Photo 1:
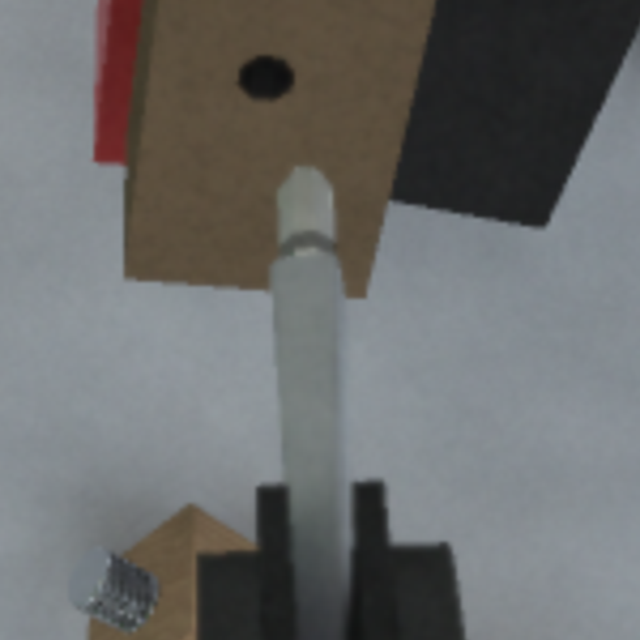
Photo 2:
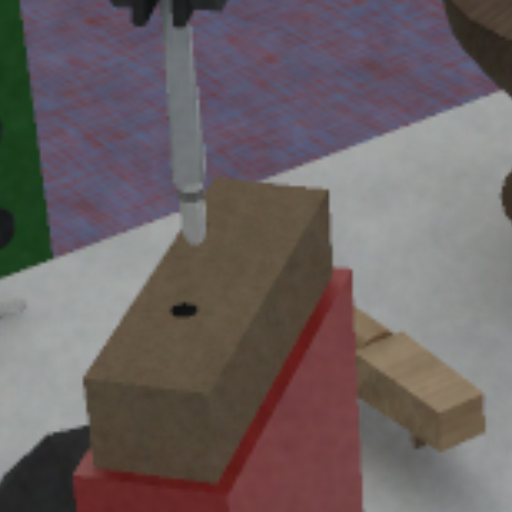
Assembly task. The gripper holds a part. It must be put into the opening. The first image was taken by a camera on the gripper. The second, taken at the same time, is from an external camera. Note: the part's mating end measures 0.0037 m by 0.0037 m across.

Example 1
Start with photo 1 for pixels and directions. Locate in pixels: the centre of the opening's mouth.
x=266, y=78
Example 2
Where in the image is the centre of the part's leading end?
x=305, y=176
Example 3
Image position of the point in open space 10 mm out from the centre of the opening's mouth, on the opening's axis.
x=268, y=172
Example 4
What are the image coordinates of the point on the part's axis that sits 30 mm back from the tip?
x=317, y=501
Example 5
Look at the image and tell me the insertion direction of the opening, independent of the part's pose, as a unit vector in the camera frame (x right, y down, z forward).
[-0.01, -0.83, 0.56]
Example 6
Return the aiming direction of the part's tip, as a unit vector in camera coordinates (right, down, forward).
[-0.01, -0.83, 0.56]
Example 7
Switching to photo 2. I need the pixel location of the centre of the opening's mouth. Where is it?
x=184, y=310
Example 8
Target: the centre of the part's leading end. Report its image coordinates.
x=195, y=240
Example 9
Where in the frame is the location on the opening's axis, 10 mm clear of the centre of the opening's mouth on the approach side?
x=178, y=252
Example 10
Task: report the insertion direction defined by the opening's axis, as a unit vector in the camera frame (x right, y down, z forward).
[0.04, 0.78, 0.62]
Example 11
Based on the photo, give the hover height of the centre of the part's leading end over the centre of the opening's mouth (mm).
11.6 mm
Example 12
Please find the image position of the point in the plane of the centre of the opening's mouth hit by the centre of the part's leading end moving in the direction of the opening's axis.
x=201, y=307
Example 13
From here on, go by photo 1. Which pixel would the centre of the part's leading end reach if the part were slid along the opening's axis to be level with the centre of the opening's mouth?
x=300, y=67
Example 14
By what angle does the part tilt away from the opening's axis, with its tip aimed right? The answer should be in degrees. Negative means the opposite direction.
0
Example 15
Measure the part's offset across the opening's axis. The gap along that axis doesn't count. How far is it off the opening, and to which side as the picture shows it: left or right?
2.5 mm to the right
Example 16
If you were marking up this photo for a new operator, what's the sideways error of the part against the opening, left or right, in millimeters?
Right, 2.5 mm
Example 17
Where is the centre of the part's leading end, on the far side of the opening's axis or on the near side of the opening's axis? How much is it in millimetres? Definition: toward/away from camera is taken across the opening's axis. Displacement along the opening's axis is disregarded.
Near side, 0.9 mm
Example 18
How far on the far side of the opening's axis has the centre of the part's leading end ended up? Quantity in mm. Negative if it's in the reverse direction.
-0.9
